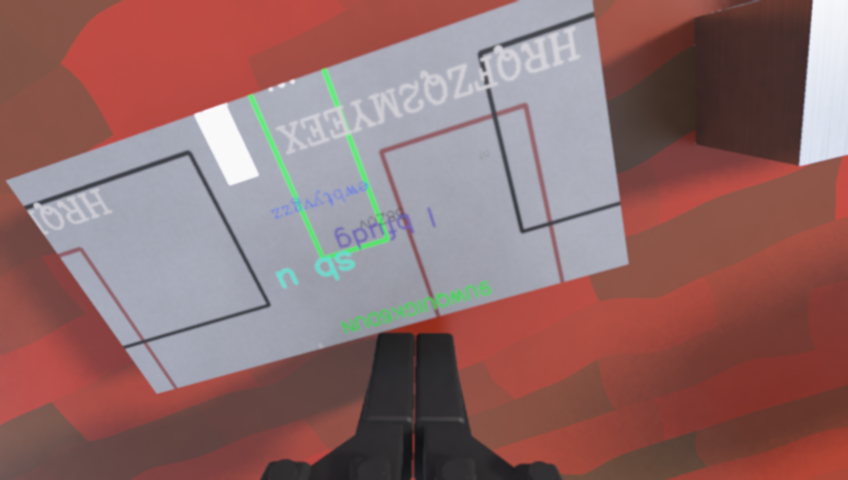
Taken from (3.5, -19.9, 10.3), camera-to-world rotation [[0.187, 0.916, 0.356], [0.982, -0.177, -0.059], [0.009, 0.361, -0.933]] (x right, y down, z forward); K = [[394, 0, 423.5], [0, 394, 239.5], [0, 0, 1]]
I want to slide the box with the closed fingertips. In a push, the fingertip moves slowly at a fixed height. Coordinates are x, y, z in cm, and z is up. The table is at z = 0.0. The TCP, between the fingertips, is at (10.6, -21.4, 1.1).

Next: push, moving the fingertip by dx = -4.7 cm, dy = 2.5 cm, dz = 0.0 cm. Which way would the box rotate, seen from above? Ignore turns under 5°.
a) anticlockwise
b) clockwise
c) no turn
a

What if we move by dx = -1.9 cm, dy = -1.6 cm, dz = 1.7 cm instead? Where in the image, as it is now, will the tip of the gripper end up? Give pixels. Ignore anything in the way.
(329, 352)

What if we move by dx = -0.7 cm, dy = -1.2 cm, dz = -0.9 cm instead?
(373, 328)
